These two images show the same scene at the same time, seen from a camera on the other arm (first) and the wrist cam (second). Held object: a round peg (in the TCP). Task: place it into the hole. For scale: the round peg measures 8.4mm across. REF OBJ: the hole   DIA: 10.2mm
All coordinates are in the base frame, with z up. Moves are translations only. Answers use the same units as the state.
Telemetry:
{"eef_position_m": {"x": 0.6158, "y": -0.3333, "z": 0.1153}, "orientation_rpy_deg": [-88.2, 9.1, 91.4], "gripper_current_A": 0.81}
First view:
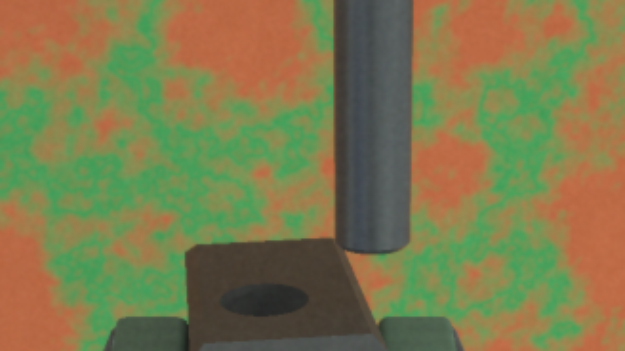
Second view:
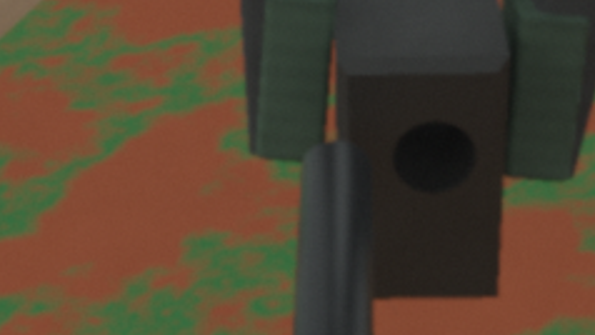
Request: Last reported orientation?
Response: [-88.2, 9.1, 91.4]
